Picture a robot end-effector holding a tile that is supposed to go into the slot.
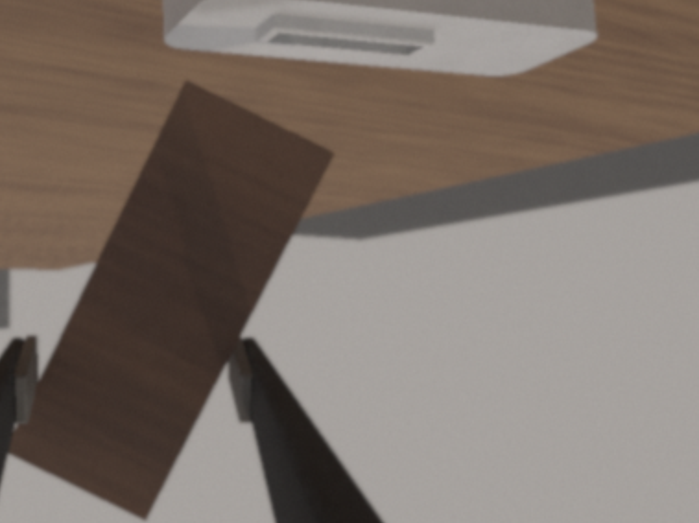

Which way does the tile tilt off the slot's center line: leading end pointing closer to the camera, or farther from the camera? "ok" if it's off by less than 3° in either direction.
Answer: Closer
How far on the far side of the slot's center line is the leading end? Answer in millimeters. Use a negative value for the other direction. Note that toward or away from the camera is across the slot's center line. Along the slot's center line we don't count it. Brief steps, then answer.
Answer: Leading end at (259,116), slot at (346,44)
Gap along the axis ≈ 14.4 mm
Pushed straight in, it lands at (256,41)
Its miss has a component of 10.9 px closer to the camera
Scale that way ≈ 1.76 px/mm
Offset = 10.9 / 1.76 = 6.2 mm
=> -6.2
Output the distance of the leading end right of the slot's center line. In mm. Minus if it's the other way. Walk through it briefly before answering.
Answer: Leading end at (259,116), slot at (346,44)
Gap along the axis ≈ 14.4 mm
Pushed straight in, it lands at (256,41)
Its miss has a component of 89.7 px left
Scale that way ≈ 5.43 px/mm
Offset = 89.7 / 5.43 = 16.5 mm
=> -16.5
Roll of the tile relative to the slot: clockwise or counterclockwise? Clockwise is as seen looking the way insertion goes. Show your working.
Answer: Across its leading end, its midline runs from (185,80) to (333,152)
Matched to the slot, that would run from (189,80) to (325,150)
So it's rolled about 18° counterclockwise
=> Counterclockwise
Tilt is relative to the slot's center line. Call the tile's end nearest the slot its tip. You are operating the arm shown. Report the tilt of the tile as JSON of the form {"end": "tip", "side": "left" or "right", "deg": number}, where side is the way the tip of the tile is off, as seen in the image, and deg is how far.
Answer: {"end": "tip", "side": "right", "deg": 30}
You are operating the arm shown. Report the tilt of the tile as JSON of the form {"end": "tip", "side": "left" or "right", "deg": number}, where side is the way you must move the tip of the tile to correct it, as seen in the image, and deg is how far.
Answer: {"end": "tip", "side": "left", "deg": 30}
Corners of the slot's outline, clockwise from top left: (265,42), (278,32), (424,46), (408,55)
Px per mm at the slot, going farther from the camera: 1.7
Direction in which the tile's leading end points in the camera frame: [0.44, -0.89, -0.11]
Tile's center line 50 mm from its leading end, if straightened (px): (271,392)
